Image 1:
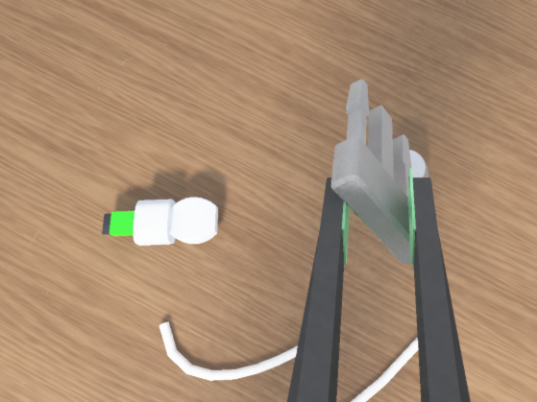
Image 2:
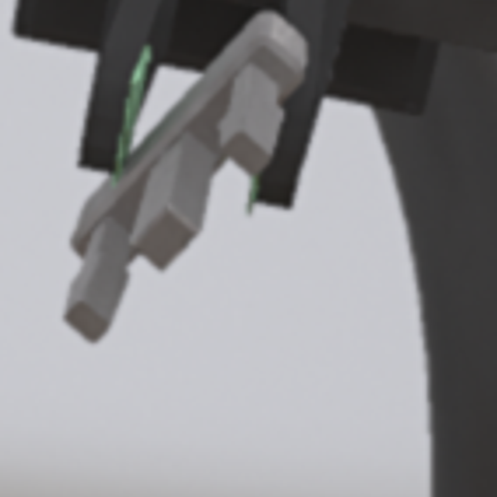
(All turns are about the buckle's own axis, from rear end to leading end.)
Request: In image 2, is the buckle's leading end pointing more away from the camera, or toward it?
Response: Toward

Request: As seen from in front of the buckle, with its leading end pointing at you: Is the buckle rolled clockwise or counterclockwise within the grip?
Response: Clockwise

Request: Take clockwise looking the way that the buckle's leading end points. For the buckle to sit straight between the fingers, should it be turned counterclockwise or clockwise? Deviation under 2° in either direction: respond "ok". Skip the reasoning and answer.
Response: Clockwise

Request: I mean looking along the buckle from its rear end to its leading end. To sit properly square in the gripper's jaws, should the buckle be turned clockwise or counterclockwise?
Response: Clockwise

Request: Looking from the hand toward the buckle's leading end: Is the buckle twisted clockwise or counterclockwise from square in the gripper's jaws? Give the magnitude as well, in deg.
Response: 31° counterclockwise
